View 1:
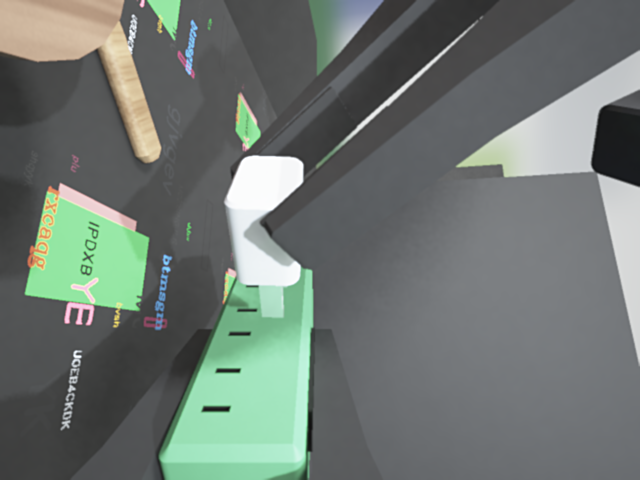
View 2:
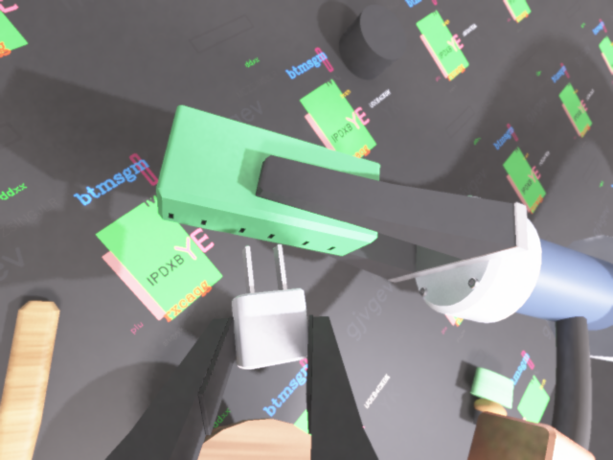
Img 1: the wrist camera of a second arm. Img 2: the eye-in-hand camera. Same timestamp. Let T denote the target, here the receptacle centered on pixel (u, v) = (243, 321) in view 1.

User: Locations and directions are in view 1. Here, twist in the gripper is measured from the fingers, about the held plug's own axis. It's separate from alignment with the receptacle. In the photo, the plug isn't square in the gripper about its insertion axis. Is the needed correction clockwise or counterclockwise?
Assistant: Counterclockwise

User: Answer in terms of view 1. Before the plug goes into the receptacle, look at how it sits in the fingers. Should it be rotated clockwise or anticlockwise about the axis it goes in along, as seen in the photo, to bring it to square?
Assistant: It should be rotated anticlockwise.

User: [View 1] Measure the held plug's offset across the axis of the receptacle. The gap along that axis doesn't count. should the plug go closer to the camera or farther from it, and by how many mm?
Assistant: farther from the camera, 2.7 mm

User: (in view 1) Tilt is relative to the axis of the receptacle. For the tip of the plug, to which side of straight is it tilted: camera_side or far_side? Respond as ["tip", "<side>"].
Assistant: ["tip", "far_side"]

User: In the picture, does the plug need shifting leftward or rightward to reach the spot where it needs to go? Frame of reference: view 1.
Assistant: It needs shifting leftward.

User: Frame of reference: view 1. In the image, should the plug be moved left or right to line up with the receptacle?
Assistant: Left

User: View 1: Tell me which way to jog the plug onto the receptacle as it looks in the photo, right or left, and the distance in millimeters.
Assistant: Left, 10.5 millimeters
